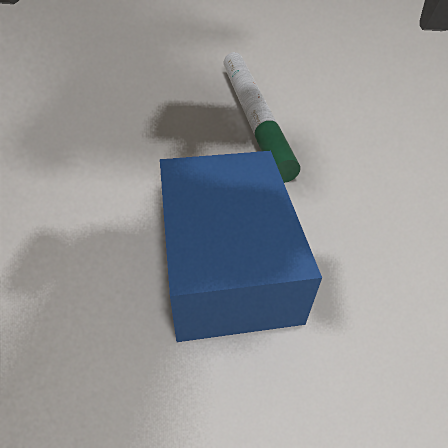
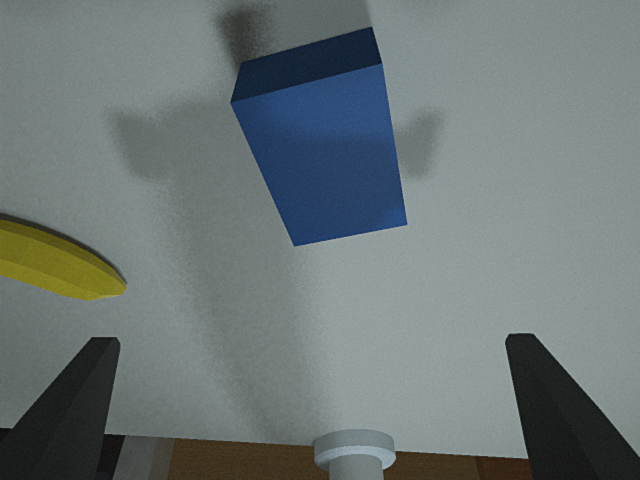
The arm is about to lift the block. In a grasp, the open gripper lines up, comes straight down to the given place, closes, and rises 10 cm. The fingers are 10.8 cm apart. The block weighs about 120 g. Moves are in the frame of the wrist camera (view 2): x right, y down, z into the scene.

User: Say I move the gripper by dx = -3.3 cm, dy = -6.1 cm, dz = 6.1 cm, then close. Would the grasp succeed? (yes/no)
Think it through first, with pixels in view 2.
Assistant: Open fingertips: (107, 159) and (364, 158)
Their height above the table: 2.0 cm
Way in: a finger hits the block at (367, 173).
Answer: no
